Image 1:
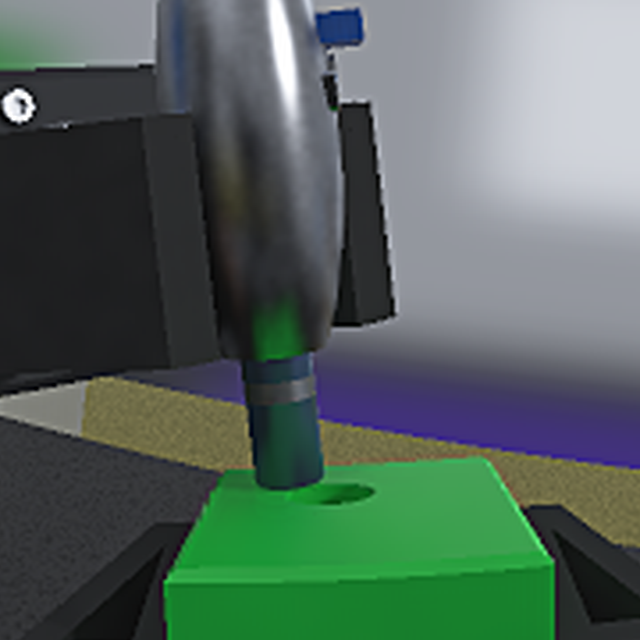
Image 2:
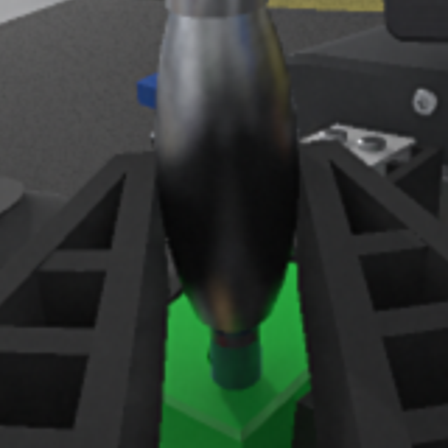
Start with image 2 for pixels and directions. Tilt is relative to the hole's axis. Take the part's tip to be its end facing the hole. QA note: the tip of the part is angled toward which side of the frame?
Left
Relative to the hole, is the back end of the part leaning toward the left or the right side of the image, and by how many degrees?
Toward the right side, 5 degrees
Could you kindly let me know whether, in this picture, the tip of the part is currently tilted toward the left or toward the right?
The tip is tilted toward the left.
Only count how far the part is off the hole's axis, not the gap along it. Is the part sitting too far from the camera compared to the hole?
No
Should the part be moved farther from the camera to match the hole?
Yes
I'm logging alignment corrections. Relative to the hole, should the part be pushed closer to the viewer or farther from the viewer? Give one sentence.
It should be pushed farther from the viewer.
